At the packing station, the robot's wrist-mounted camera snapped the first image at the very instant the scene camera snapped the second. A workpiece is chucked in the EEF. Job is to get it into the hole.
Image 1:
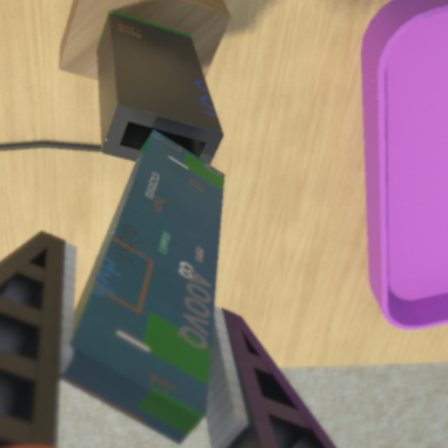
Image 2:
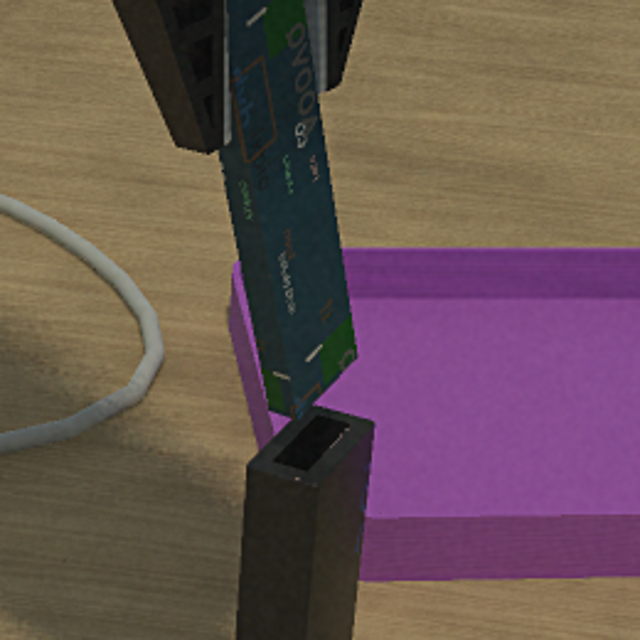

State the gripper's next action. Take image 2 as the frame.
Swing the workpiece's back end 12 degrees right and 12 degrees away from the camera, pivoting on its leading end. Turn it 11 degrees counterclockwise, as seen from its back end. Move the workpiece 0.6 mm right and 4.0 mm towards the camera. Then push it straight in.
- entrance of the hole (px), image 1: (163,143)
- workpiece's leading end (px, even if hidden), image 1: (182,161)
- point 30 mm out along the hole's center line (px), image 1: (175,210)
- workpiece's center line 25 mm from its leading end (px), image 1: (173,202)
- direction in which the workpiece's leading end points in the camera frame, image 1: [0.12, -0.43, 0.90]
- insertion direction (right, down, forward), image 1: [-0.09, -0.60, 0.80]
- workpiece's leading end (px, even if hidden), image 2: (314,385)
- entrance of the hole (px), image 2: (312,442)
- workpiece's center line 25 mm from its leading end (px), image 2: (296,283)
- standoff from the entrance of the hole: 10.5 mm
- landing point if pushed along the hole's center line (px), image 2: (310,432)
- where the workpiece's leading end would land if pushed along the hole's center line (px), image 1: (177,140)
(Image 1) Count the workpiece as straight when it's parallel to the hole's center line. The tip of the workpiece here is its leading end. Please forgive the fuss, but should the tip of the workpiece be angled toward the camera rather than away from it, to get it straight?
Yes
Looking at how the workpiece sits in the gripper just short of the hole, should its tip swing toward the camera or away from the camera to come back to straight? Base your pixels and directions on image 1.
Its tip should swing 13° toward the camera.
